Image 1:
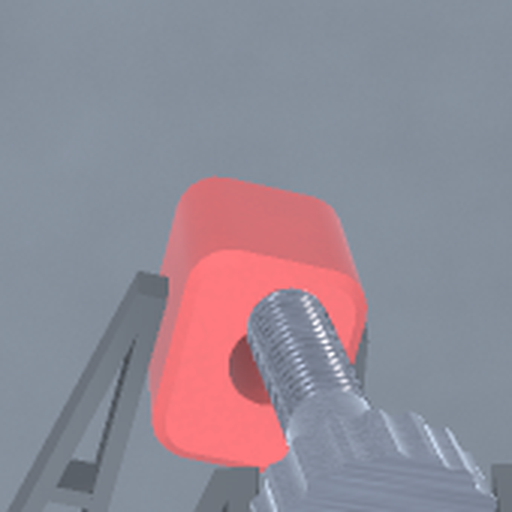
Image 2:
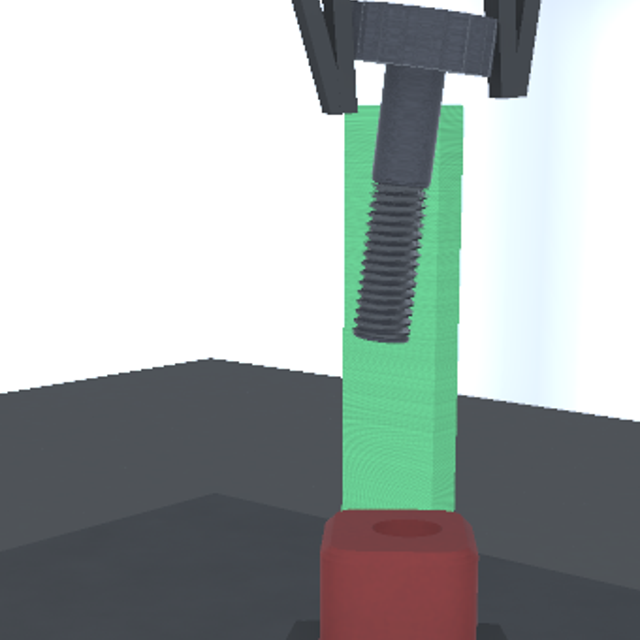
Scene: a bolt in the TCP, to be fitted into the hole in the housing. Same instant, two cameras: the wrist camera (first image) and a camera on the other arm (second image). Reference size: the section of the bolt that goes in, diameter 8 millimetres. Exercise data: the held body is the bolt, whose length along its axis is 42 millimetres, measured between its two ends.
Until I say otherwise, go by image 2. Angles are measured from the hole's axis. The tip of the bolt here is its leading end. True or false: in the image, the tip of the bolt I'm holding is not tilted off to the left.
False

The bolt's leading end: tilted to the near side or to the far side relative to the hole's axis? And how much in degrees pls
3 degrees to the far side

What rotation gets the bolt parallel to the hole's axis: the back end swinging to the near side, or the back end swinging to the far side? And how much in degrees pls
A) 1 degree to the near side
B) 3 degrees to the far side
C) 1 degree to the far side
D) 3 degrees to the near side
B

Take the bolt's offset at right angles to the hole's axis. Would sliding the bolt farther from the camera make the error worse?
Yes

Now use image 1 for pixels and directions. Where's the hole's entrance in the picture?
(271, 365)

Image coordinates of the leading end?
(286, 324)

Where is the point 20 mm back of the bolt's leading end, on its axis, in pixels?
(329, 426)

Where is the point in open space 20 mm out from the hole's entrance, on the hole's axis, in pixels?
(287, 445)

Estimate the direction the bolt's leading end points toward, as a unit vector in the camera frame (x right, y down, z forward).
[-0.20, -0.38, 0.90]

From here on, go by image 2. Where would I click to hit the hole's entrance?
(407, 528)

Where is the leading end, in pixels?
(380, 337)

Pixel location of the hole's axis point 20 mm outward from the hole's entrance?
(409, 372)

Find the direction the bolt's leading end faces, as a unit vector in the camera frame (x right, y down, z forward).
[-0.12, 0.96, 0.27]

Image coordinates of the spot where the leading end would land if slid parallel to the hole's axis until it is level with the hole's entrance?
(378, 503)

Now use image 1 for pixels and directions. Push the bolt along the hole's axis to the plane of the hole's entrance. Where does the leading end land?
(267, 243)
